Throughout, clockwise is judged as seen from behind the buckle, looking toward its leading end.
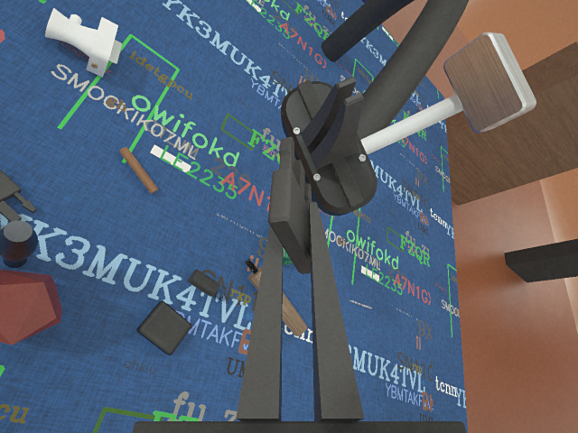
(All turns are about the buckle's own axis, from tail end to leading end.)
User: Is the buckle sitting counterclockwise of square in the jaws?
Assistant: yes
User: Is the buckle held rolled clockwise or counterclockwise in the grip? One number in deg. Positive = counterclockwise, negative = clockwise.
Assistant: 17
